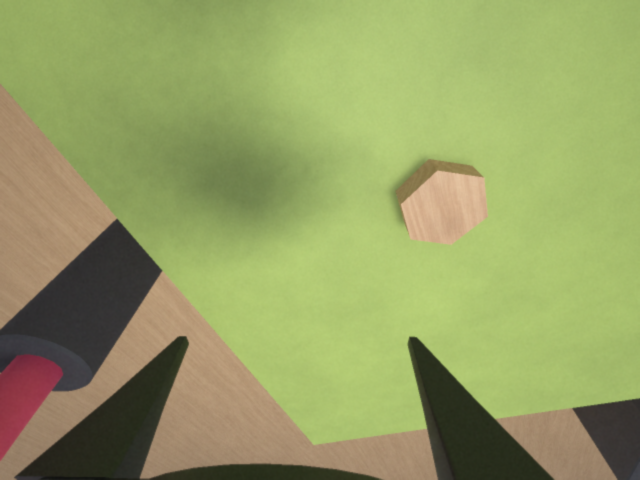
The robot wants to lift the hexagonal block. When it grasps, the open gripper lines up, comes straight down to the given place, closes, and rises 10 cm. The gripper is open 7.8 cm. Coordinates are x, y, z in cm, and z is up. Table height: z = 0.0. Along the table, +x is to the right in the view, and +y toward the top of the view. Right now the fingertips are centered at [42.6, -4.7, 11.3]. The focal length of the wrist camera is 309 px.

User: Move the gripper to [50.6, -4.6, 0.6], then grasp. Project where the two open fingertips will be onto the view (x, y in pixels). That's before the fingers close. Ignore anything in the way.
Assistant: [373, 198] and [497, 198]

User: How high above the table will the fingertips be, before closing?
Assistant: 0.6 cm

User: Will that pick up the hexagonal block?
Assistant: Yes.

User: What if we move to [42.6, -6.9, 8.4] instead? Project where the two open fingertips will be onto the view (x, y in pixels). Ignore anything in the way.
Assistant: [221, 315] and [386, 316]

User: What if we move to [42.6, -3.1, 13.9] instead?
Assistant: [135, 386] and [441, 387]
